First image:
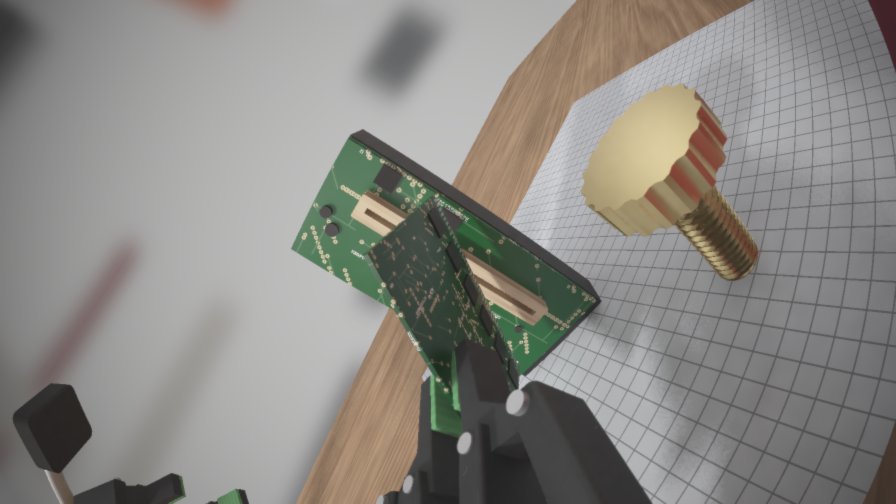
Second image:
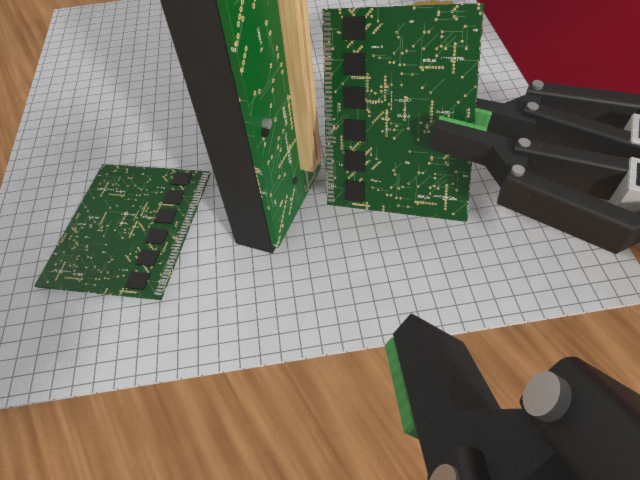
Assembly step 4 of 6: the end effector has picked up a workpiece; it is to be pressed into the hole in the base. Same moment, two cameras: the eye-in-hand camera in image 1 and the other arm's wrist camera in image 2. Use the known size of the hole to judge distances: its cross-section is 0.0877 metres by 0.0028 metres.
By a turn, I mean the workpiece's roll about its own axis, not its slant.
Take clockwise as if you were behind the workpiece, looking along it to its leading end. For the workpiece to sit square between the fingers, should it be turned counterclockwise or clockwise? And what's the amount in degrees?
Counterclockwise, 29 degrees
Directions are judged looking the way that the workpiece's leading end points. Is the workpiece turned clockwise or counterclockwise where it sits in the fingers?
Clockwise
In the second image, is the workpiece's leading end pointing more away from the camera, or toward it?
Away
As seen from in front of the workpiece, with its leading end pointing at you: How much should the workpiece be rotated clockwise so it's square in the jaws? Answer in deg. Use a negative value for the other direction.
29
